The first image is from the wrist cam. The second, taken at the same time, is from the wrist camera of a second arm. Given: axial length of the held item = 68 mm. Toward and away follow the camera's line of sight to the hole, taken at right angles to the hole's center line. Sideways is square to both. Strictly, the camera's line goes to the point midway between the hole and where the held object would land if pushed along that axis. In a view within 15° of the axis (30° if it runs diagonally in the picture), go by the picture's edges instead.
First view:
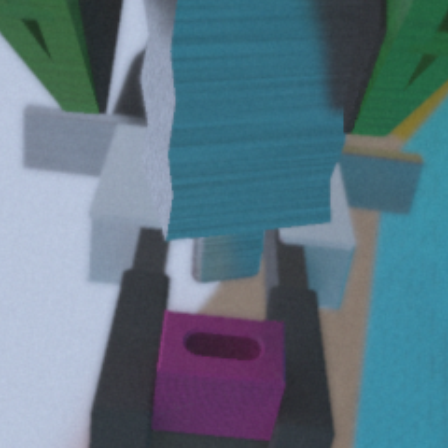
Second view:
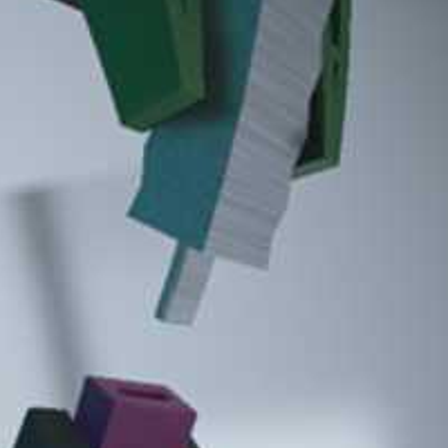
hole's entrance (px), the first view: (223, 344)
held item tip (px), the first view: (225, 273)
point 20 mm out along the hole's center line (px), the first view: (241, 248)
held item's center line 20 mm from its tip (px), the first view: (236, 152)
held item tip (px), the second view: (173, 321)
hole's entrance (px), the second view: (142, 392)
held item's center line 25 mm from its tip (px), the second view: (216, 181)
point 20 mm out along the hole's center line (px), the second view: (171, 283)
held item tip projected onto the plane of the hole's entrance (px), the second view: (151, 395)
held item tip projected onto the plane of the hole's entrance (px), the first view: (214, 337)

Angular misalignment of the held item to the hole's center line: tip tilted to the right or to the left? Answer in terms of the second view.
left

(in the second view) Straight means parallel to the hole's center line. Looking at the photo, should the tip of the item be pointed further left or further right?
It should be pointed further right.

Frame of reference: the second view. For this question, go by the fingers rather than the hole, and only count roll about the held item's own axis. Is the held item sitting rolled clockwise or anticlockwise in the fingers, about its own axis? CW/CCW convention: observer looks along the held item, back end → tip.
anticlockwise

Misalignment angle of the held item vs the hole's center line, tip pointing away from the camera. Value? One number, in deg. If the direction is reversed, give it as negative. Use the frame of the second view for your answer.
+1

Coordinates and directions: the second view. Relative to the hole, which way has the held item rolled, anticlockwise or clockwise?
anticlockwise

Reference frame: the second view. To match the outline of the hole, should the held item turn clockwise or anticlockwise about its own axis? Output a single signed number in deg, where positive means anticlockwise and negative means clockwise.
-17

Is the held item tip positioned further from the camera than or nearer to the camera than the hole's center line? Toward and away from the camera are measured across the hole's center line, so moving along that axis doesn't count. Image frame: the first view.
further

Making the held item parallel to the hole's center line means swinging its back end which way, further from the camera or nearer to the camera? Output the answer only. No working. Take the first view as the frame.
nearer

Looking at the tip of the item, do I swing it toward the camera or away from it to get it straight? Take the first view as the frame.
Away
